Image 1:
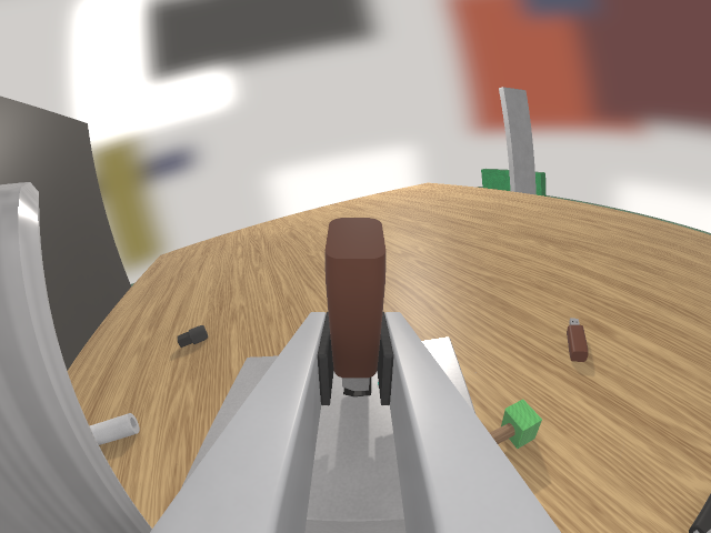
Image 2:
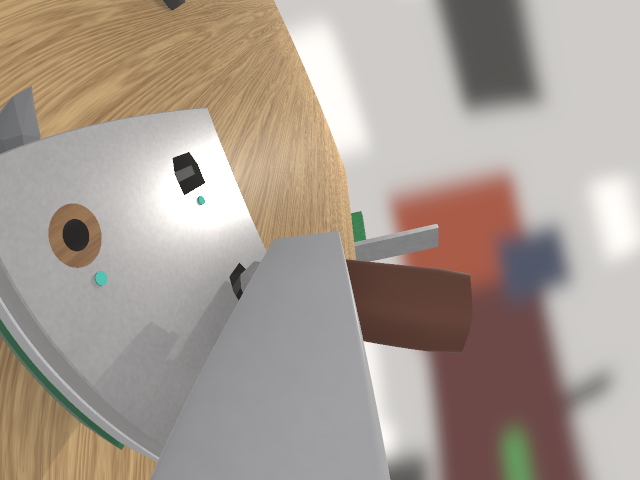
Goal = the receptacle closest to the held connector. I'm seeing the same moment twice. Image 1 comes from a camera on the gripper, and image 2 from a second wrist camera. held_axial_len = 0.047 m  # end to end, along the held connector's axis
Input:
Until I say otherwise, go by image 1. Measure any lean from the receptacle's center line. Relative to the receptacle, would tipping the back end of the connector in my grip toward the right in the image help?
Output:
No
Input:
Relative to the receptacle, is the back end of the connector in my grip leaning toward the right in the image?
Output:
Yes
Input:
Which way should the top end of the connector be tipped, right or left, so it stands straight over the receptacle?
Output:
It should be tipped left.
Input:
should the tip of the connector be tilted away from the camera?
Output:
no
